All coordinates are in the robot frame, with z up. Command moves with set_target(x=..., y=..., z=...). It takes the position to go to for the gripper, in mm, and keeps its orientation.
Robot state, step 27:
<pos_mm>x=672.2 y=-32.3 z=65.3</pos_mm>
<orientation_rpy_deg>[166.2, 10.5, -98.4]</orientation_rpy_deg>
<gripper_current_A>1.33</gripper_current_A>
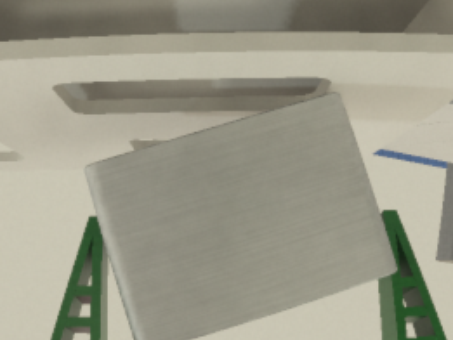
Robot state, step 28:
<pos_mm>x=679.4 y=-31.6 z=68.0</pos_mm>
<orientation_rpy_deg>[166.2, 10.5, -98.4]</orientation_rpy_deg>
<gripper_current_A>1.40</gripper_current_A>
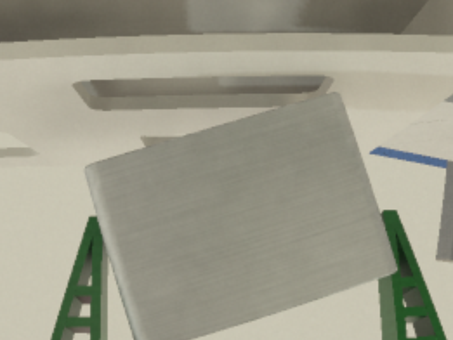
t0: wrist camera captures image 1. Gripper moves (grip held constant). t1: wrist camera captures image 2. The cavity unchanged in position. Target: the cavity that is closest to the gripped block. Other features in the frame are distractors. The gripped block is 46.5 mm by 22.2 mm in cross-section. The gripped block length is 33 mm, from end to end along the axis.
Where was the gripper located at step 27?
x=672.2 y=-32.3 z=65.3
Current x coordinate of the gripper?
679.4
